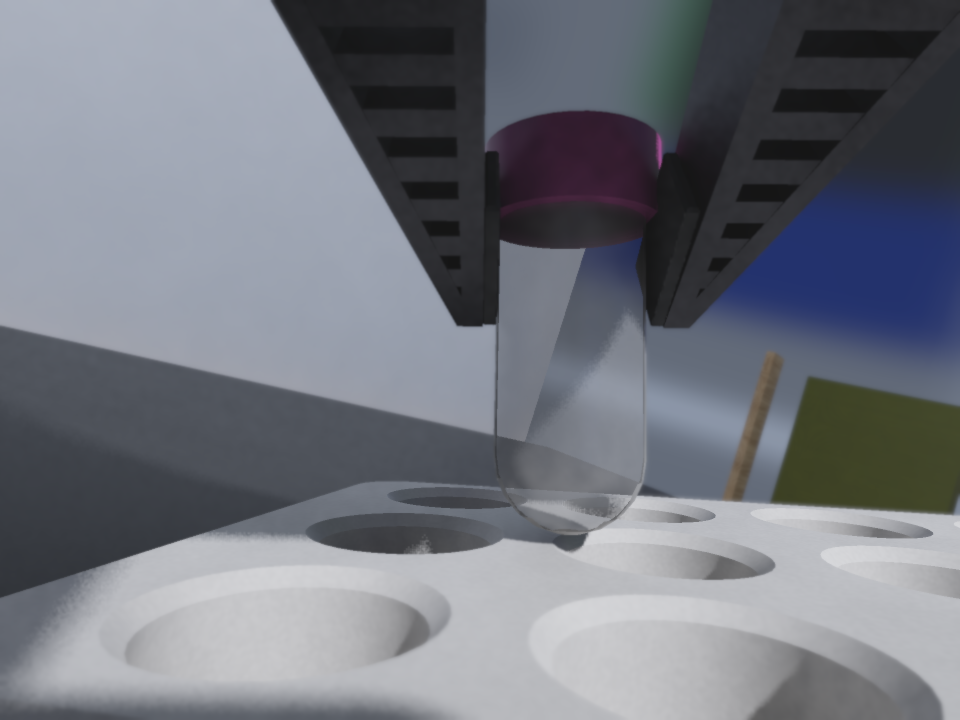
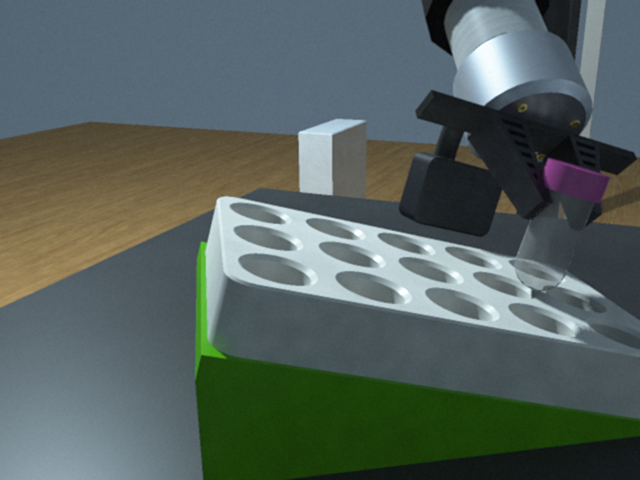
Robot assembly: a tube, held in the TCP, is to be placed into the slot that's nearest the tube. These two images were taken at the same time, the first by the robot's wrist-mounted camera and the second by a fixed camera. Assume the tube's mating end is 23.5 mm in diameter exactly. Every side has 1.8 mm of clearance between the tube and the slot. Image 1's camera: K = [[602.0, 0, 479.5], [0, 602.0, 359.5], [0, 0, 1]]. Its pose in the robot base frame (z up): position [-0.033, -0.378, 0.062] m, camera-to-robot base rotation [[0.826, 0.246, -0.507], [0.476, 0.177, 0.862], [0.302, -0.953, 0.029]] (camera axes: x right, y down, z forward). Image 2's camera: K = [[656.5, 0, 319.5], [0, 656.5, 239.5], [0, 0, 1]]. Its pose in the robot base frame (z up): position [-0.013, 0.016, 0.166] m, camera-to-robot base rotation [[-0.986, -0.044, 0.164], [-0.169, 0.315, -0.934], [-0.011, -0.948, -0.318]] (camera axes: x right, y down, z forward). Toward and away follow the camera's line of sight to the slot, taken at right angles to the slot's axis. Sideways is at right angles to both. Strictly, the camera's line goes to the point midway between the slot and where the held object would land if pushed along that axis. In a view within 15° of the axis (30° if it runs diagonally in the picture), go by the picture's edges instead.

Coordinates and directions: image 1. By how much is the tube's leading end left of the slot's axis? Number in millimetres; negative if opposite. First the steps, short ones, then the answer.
Tip at (567, 531), slot at (658, 549)
Gap along the axis ≈ 1.3 mm
Pushed straight in, it lands at (567, 540)
Its miss has a component of 91.1 px left
Scale that way ≈ 6.8 px/mm
Offset = 91.1 / 6.8 = 13.4 mm
Final answer: 13.4
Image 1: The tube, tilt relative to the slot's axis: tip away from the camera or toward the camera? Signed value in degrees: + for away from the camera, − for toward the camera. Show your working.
If it were straight, the tube would be seen about 79° from end-on
It's seen about 79° from end-on
Its back end leans 79 - 79 = 0°
Final answer: 0
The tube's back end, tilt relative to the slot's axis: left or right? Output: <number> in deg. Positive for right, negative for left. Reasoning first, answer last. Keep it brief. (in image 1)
Tip at (567, 531)
50 mm back along its center line: (570, 215)
If it were straight, that would be at (576, 215)
The difference has a component of 5.7 px left
At about 6.27 px/mm, that's 5.7 / 6.27 = 0.9 mm
Its back end leans asin(0.9 / 50) = 1° that way, so its tip points right
Final answer: -1
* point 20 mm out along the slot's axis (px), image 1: (660, 413)
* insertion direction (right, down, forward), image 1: [-0.04, 1.00, -0.08]
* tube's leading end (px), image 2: (531, 288)
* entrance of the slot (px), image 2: (504, 284)
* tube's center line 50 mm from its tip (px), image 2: (570, 189)
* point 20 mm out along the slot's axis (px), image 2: (518, 245)
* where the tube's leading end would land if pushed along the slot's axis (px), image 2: (530, 290)
